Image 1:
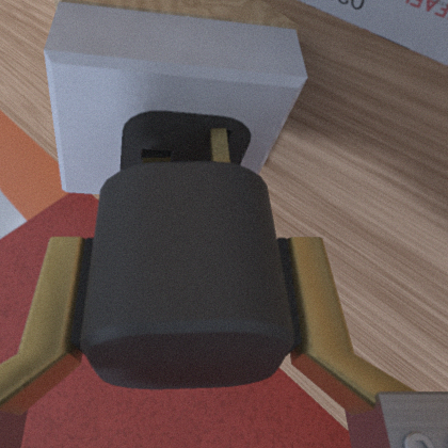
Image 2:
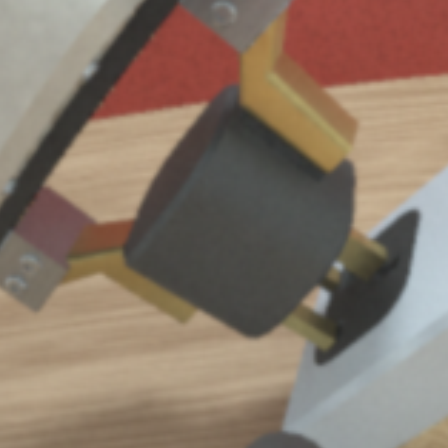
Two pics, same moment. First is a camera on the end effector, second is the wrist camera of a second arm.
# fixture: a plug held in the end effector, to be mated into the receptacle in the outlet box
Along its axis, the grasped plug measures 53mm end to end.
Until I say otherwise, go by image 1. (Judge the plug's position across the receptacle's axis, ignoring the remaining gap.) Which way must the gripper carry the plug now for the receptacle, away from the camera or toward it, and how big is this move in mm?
Away from the camera, 2 mm.
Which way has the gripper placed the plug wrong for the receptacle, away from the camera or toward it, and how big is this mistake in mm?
Toward the camera, 2 mm.
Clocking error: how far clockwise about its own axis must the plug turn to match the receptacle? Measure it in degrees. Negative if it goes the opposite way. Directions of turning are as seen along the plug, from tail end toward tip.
+8.4
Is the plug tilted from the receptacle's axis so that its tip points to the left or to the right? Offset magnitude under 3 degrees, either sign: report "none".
none
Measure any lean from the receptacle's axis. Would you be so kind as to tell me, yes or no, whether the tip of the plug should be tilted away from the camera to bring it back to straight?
No
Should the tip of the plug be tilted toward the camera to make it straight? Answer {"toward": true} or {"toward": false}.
{"toward": true}
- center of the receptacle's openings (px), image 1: (182, 157)
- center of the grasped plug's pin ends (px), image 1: (183, 160)
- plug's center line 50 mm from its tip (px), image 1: (187, 351)
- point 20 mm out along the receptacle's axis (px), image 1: (181, 219)
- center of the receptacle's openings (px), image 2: (366, 285)
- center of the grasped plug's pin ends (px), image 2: (358, 285)
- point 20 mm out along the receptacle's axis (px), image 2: (302, 239)
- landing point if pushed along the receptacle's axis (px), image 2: (365, 290)
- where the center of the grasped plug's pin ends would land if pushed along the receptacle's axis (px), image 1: (183, 153)
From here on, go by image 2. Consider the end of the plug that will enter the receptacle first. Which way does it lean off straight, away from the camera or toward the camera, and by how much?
Away from the camera, 1.9°
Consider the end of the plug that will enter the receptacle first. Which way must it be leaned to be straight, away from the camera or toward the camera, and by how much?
Toward the camera, 1.9°
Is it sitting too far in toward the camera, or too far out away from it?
Too far in toward the camera
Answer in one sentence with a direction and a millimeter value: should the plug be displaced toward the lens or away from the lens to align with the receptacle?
It should be displaced 2 mm away from the lens.
